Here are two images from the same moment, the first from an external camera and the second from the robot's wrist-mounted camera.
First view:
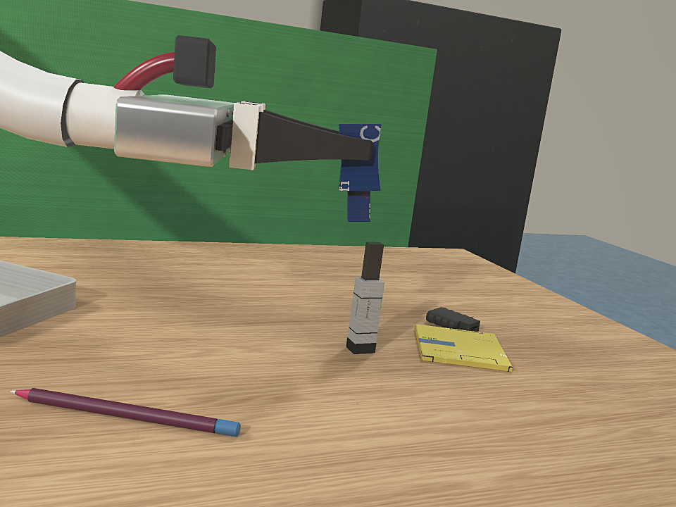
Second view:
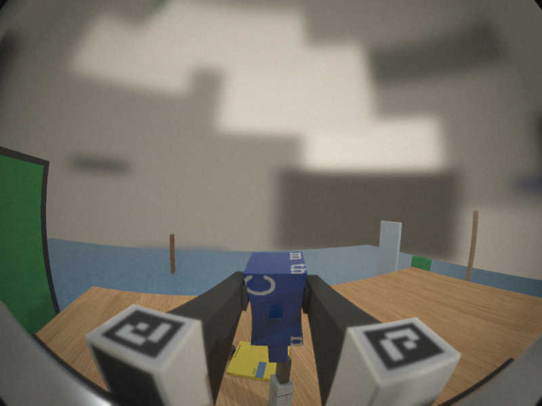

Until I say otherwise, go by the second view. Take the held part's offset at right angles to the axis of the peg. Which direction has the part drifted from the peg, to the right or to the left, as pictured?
It has drifted to the left.
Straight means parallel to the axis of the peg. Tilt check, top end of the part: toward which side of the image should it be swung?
Right
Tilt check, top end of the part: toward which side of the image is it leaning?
Left
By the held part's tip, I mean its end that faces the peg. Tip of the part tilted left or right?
Right
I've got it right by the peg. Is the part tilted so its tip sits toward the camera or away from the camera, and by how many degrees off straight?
Tip away from the camera, 7°
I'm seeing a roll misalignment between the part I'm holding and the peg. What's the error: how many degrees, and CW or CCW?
23° CW
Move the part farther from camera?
Yes
